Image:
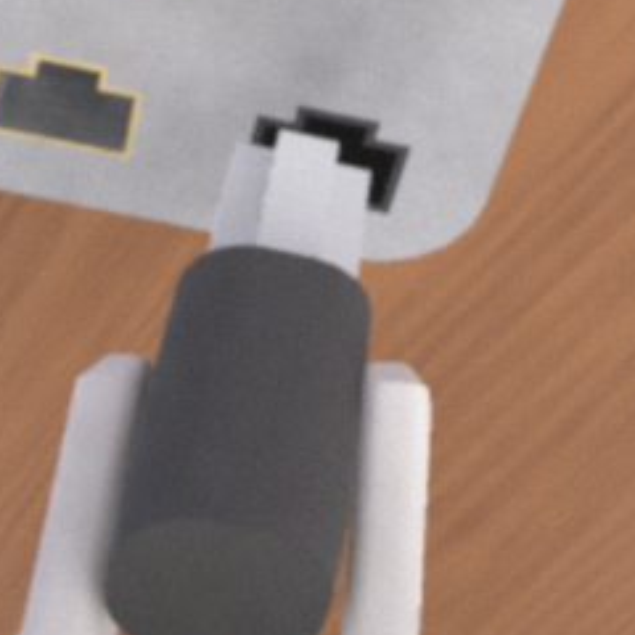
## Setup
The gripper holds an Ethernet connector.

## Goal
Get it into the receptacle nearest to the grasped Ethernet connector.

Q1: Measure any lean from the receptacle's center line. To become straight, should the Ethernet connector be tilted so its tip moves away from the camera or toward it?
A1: It should be tilted so its tip moves toward the camera.
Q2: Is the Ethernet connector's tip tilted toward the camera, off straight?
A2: No.
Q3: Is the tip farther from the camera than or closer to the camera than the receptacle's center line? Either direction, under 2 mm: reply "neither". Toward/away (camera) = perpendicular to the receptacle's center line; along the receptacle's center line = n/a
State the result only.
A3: Closer
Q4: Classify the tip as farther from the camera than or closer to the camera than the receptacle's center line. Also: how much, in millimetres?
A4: 4.6 mm closer
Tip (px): (295, 184)
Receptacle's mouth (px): (324, 165)
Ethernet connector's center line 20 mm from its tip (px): (262, 362)
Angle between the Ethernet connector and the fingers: 21 degrees
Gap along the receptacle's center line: 6.9 mm
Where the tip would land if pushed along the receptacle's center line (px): (306, 126)
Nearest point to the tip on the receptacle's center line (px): (314, 224)
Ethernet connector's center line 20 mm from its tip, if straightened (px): (258, 387)
